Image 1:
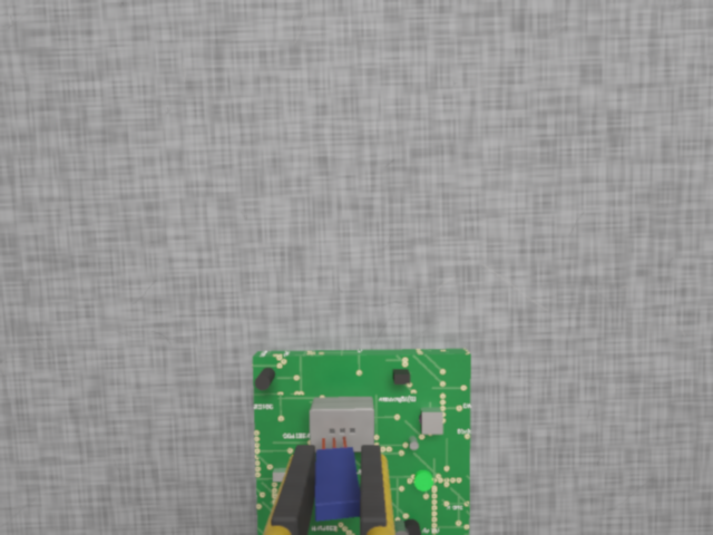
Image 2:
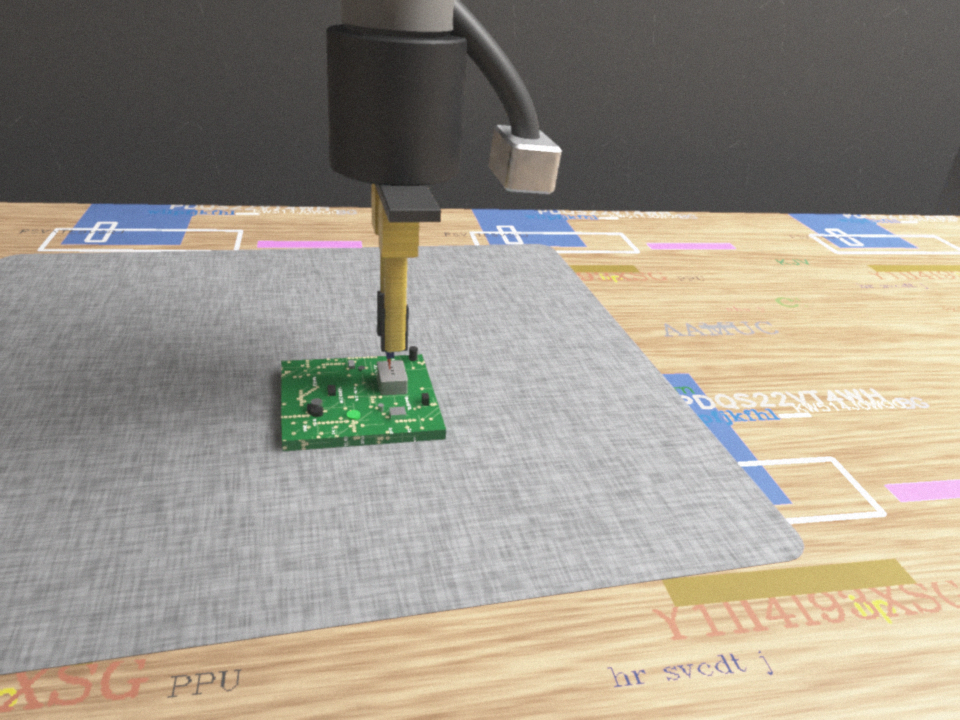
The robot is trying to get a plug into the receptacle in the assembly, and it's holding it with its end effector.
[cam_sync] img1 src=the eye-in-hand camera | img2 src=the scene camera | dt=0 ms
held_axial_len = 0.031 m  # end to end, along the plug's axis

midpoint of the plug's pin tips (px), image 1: [333, 438]
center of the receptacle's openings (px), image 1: [342, 431]
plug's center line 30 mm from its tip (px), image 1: [338, 507]
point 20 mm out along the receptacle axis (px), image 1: [339, 469]
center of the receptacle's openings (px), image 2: [391, 370]
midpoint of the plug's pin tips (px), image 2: [388, 365]
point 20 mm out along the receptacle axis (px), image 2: [392, 340]
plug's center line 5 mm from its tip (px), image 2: [389, 358]
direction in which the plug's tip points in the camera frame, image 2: [-0.10, 0.81, 0.58]
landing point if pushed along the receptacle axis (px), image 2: [388, 368]
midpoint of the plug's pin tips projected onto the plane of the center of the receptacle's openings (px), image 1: [334, 435]
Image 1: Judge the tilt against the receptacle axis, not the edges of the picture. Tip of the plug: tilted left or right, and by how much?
Left by 6°
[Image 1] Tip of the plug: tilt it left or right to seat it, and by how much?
Right by 6°
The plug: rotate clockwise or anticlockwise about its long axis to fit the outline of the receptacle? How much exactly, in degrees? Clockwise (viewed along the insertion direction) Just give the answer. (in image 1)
0°
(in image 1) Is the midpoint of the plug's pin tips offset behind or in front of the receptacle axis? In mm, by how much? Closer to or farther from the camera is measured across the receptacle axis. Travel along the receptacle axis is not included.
behind, 2 mm
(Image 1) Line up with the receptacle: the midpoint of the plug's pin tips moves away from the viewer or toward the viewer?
toward
